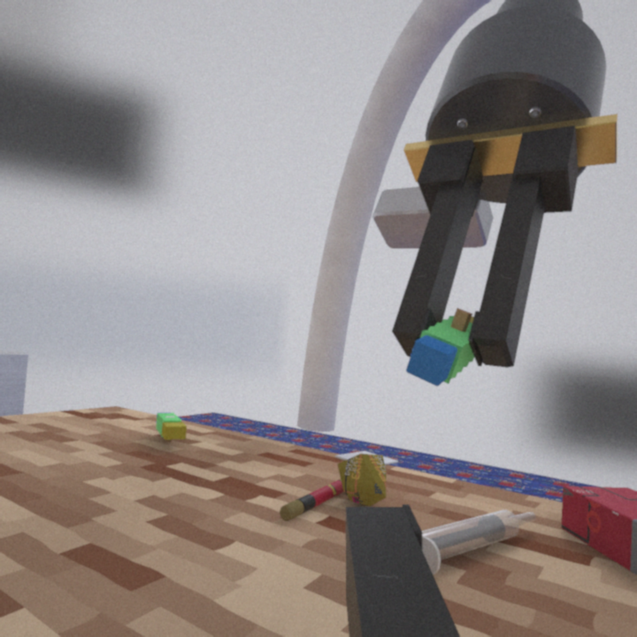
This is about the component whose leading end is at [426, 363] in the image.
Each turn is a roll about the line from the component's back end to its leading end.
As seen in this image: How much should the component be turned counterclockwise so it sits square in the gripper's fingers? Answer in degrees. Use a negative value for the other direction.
19
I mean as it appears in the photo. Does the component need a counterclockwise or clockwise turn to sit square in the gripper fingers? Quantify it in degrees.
counterclockwise, 19 degrees
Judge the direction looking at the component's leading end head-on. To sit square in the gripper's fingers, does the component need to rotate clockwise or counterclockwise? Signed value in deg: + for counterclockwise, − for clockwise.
19
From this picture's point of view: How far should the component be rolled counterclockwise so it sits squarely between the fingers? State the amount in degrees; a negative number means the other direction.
19
